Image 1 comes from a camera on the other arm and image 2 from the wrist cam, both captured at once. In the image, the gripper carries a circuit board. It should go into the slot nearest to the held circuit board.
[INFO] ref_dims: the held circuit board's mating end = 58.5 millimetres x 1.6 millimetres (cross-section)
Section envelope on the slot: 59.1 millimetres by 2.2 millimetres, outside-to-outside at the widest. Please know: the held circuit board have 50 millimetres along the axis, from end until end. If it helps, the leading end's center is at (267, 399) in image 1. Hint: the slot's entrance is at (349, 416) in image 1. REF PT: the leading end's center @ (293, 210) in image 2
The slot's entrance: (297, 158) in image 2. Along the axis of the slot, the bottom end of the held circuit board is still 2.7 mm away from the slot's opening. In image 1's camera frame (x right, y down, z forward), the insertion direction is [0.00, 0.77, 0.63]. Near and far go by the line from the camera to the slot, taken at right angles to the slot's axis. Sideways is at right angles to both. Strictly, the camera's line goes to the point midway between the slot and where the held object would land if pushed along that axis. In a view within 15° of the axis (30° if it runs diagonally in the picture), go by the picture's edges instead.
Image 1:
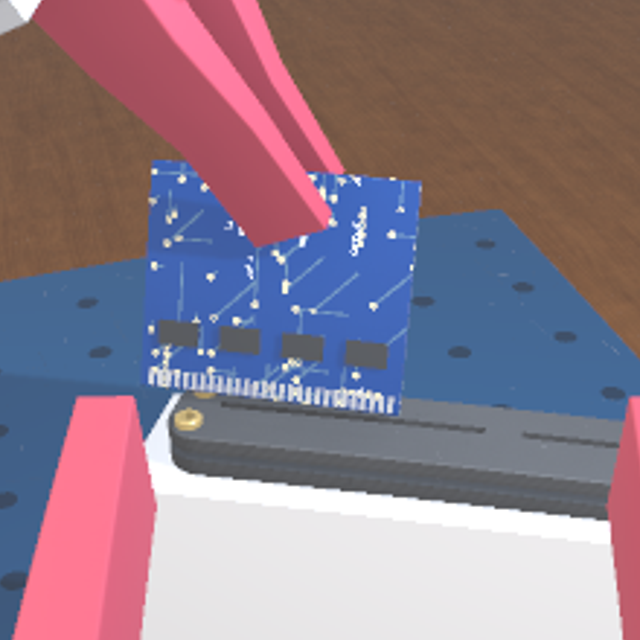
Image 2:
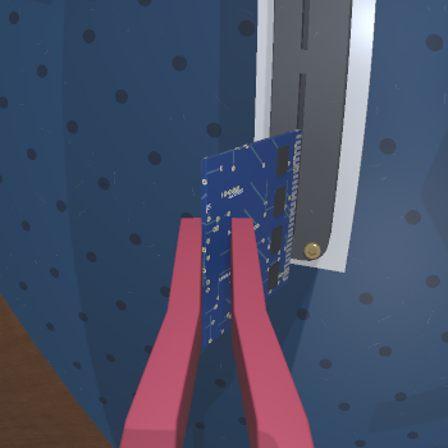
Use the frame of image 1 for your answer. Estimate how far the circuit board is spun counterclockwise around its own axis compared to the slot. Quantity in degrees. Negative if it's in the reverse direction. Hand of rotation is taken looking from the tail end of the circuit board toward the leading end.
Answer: 0.0
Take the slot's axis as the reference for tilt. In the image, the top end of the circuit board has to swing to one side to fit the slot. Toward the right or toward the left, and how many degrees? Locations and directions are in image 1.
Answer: Toward the left, 6.5°
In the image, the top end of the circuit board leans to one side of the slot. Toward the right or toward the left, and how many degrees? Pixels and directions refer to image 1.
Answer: Toward the right, 6.5°
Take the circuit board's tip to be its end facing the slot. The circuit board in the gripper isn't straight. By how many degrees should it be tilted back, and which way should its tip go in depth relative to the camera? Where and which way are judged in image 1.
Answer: 18.6°, tip away from the camera
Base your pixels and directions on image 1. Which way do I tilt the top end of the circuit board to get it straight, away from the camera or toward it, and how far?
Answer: Toward the camera, 18.6 degrees
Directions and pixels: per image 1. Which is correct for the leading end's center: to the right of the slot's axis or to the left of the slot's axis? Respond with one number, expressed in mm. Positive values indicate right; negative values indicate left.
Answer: -18
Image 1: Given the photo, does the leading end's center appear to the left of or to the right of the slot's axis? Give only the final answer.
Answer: left
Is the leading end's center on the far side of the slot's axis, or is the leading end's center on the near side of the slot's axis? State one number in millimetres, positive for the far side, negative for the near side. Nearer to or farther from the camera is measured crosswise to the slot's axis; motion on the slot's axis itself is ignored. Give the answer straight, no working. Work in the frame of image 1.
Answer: 4
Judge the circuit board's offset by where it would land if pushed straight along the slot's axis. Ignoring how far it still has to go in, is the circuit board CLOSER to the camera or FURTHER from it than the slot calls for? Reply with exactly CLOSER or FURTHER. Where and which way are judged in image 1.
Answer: FURTHER
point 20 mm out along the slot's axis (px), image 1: (348, 336)
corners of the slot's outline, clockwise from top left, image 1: (222, 401), (484, 428), (482, 433), (219, 407)
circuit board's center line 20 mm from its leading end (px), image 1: (273, 309)
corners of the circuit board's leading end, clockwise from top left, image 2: (297, 131), (302, 132), (288, 279), (284, 278)
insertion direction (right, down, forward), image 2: [0.31, -0.51, 0.80]
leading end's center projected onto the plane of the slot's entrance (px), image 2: (294, 207)
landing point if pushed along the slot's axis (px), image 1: (268, 409)
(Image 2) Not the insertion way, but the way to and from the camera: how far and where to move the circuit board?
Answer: 17 mm closer to the camera
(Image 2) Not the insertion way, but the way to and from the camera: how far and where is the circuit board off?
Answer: 17 mm too far from the camera
